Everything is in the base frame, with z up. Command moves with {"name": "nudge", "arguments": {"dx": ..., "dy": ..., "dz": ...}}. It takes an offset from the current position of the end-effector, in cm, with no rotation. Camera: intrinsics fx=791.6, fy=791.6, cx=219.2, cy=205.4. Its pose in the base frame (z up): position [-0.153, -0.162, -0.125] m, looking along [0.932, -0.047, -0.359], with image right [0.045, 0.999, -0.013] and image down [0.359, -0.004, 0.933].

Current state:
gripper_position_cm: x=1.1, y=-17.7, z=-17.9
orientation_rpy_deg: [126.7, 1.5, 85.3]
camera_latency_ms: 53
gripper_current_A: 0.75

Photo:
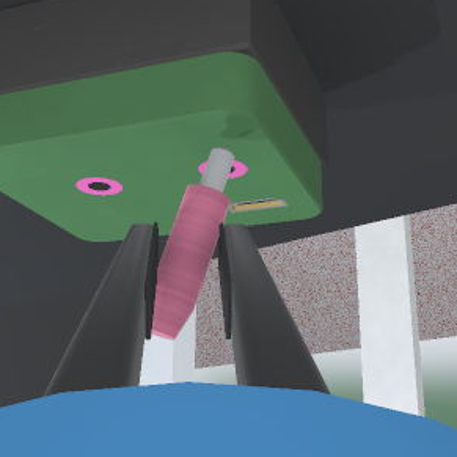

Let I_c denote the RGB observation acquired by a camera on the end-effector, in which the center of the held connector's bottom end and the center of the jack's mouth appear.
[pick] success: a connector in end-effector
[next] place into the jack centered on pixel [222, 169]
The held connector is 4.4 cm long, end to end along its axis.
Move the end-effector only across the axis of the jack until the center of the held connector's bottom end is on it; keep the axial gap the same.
{"name": "nudge", "arguments": {"dx": 1.7, "dy": -0.1, "dz": 0.0}}
